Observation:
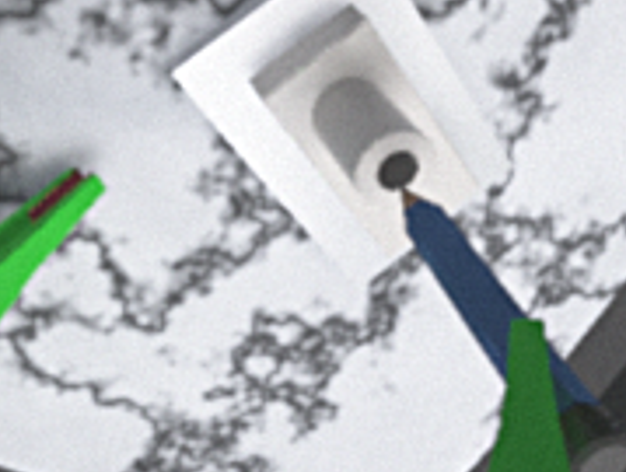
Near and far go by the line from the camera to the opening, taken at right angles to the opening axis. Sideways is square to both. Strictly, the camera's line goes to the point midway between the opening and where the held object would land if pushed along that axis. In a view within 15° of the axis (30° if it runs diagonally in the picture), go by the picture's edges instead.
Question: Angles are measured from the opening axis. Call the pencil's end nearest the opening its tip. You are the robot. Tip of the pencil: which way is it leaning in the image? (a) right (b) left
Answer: a

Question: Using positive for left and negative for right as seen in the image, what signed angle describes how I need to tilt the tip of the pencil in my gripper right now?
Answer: 2°

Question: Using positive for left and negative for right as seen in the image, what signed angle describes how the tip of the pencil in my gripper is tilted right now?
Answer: -2°

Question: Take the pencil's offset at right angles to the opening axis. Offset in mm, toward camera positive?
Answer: -4.1 mm

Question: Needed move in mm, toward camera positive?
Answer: 4.1 mm

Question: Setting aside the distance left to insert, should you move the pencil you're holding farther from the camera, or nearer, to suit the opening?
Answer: Nearer

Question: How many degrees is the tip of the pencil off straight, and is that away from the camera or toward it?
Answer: 10°, away from the camera
